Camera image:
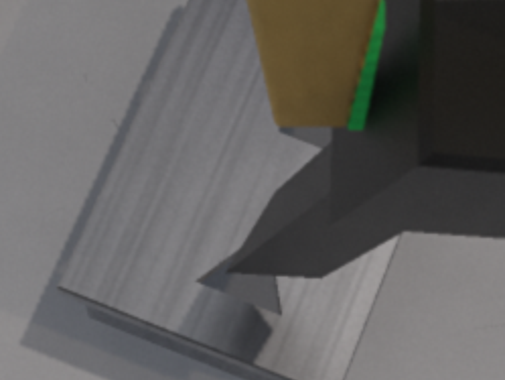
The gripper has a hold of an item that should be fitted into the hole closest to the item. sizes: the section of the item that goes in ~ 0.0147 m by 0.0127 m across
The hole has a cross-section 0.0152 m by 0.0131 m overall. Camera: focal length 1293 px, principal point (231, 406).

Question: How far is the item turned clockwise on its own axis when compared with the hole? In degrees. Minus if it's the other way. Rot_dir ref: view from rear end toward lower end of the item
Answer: -22
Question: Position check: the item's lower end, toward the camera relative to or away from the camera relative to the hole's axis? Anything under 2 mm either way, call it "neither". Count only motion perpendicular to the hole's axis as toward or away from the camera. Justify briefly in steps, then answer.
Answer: Lower end at (273, 248), hole at (248, 274)
Gap along the axis ≈ 15.9 mm
Pushed straight in, it lands at (265, 282)
Its miss has a component of 4.4 px toward the camera
Scale that way ≈ 5.9 px/mm
Offset = 4.4 / 5.9 = 0.7 mm
So: neither
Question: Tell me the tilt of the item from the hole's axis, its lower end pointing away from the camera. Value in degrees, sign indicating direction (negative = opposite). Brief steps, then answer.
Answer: Lower end at (273, 248)
50 mm back along its center line: (389, 163)
If it were straight, that would be at (307, 90)
The difference has a component of 49.5 px toward the camera
At about 8.25 px/mm, that's 49.5 / 8.25 = 6.0 mm
Its rear end leans asin(6.0 / 50) = 7° that way, so its lower end points away from the camera
So: 7
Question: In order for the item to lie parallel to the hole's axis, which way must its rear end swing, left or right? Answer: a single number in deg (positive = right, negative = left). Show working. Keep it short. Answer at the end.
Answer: Lower end at (273, 248)
50 mm back along its center line: (389, 163)
If it were straight, that would be at (307, 90)
The difference has a component of 94.5 px right
At about 8.97 px/mm, that's 94.5 / 8.97 = 10.5 mm
Its rear end leans asin(10.5 / 50) = 12° that way, so its lower end points left
So: -12
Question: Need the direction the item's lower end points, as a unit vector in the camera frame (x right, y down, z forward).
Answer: [-0.23, 0.07, 0.97]
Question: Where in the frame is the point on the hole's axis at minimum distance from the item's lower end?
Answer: (254, 239)
